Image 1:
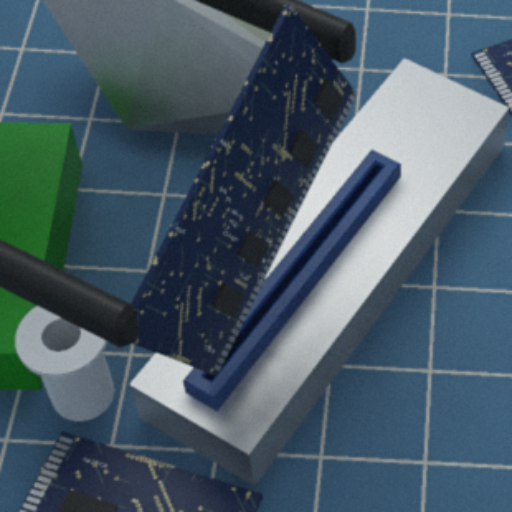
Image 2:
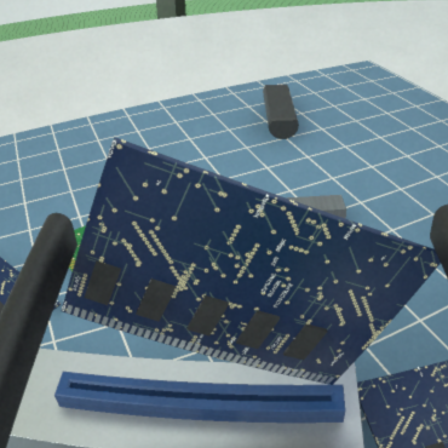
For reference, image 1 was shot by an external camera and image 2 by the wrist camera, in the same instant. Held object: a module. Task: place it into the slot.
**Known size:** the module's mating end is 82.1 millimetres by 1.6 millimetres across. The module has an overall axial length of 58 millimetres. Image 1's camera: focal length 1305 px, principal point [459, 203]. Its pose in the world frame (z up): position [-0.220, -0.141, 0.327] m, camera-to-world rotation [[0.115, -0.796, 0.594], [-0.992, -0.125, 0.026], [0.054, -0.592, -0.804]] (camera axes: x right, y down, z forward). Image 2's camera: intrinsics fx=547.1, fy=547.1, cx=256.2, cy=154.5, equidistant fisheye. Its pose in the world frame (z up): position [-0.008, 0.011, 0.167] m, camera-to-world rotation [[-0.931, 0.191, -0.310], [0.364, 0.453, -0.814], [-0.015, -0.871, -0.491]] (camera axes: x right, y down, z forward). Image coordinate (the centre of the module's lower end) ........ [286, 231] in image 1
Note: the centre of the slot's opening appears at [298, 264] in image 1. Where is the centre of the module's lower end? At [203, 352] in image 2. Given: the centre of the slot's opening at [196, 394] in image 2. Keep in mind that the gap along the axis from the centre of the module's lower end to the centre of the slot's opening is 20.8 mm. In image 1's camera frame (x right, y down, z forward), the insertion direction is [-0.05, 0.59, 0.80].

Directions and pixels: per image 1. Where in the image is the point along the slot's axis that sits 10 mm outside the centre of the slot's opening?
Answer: [297, 243]
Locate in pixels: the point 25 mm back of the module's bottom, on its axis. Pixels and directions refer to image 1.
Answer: [254, 206]
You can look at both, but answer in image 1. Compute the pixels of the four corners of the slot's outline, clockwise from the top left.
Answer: [373, 165], [380, 168], [214, 376], [206, 372]
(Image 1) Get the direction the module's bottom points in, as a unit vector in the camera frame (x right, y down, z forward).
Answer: [0.18, 0.26, 0.95]
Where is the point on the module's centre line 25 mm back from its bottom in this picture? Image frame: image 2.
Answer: [237, 298]
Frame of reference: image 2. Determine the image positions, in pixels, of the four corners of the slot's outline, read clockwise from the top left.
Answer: [73, 381], [327, 393], [327, 399], [71, 386]
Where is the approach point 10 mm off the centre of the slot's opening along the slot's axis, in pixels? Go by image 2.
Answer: [192, 375]
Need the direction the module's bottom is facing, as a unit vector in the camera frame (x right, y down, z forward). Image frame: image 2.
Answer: [-0.40, 0.78, 0.48]
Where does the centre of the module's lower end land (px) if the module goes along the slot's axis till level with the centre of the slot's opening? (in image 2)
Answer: [209, 395]
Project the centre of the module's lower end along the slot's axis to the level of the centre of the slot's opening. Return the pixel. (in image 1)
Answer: [290, 275]
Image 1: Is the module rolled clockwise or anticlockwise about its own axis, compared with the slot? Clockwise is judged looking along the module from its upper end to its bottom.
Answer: anticlockwise
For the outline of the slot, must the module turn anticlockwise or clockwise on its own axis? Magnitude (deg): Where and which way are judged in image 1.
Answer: 3° clockwise
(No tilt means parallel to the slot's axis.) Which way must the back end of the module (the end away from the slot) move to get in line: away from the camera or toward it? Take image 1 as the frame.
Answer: Away from the camera
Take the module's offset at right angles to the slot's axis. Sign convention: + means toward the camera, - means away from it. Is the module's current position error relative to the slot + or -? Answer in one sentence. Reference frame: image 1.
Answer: The error is +.
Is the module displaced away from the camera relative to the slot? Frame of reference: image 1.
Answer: No
